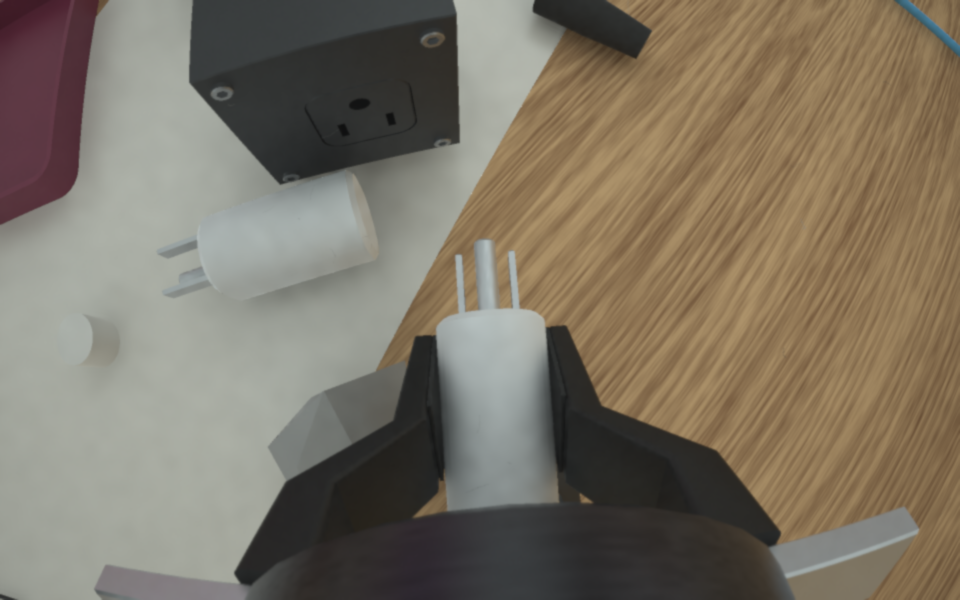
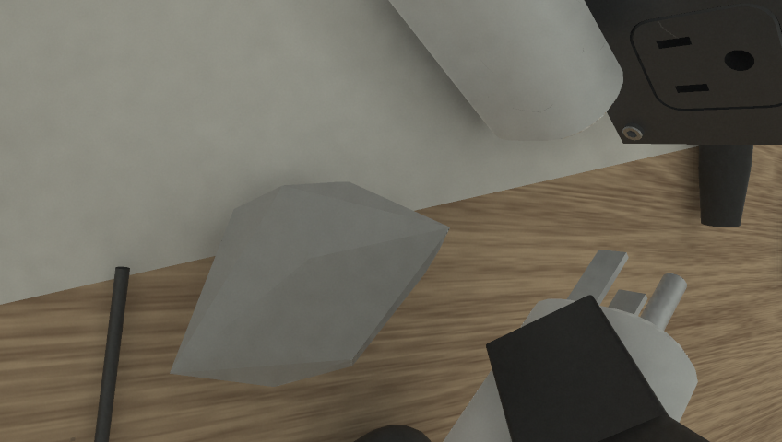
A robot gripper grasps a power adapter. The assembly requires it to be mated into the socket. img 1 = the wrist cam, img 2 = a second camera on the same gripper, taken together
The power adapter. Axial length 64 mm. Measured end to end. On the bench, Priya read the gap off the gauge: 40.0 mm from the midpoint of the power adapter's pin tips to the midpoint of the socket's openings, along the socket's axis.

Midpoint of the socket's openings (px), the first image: [363, 115]
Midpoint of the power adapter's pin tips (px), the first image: [484, 249]
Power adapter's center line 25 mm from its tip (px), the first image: [492, 354]
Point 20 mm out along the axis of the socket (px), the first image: [375, 186]
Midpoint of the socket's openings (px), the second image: [708, 63]
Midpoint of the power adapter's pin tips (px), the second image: [647, 276]
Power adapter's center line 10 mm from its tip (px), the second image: [626, 311]
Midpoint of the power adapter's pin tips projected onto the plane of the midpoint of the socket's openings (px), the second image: [719, 138]
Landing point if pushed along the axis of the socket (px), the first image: [450, 103]
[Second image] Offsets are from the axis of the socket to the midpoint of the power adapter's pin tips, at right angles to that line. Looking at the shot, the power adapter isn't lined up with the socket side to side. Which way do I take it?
Left
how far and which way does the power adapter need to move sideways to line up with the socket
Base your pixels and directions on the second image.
9 mm left
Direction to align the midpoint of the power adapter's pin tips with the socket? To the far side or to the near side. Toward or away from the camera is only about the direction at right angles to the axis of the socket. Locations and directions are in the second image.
Near side
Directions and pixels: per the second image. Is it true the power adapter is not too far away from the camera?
No
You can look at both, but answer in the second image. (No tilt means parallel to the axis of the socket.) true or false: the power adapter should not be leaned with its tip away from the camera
true
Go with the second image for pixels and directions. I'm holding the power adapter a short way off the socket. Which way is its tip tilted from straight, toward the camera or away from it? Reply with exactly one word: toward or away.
away
